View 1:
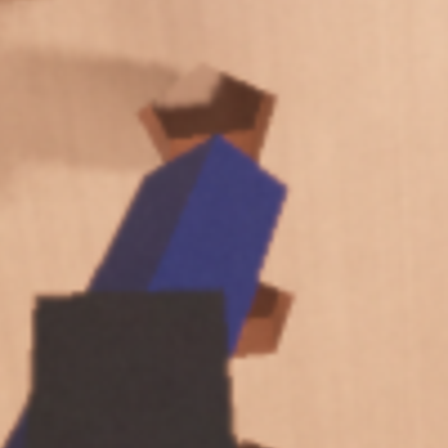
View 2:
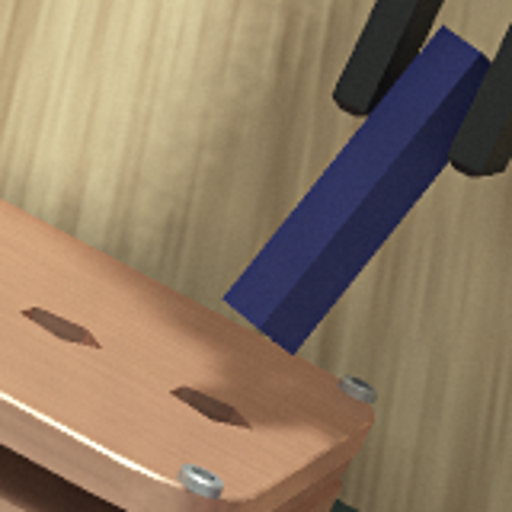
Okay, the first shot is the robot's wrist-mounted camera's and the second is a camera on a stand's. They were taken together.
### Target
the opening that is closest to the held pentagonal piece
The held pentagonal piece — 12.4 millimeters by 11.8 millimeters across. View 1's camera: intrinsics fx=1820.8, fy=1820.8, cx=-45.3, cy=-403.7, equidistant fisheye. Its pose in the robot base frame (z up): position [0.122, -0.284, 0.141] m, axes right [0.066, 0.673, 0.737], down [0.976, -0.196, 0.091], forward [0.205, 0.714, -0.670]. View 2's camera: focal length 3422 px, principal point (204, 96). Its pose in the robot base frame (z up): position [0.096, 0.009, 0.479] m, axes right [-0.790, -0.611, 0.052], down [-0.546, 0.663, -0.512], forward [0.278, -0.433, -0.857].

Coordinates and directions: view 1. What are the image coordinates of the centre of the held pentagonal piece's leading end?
(216, 202)
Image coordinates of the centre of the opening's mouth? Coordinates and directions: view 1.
(209, 123)
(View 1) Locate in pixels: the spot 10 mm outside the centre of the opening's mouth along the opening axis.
(215, 190)
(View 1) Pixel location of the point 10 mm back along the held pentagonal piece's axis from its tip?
(192, 259)
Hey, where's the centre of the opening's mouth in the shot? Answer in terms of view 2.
(210, 407)
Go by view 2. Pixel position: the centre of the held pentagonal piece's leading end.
(256, 326)
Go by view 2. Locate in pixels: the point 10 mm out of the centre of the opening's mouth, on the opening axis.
(241, 342)
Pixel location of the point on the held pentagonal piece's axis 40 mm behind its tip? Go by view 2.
(441, 97)
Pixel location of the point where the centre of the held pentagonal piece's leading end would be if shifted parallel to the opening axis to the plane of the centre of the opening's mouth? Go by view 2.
(216, 410)
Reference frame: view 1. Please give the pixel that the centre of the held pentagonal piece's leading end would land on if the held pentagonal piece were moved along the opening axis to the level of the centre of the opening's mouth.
(208, 115)
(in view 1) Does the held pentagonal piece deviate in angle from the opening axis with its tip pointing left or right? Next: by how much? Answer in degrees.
Right, 13 degrees
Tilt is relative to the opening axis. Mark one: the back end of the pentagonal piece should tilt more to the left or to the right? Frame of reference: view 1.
right
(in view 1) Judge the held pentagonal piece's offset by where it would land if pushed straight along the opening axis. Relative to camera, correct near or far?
Far
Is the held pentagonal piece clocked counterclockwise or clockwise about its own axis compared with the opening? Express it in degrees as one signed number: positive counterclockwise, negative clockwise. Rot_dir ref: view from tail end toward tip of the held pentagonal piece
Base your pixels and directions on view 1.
-6
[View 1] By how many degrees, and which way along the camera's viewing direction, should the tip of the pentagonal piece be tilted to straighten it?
11° toward the camera
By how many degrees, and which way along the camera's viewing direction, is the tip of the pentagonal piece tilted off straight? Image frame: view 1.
11° away from the camera
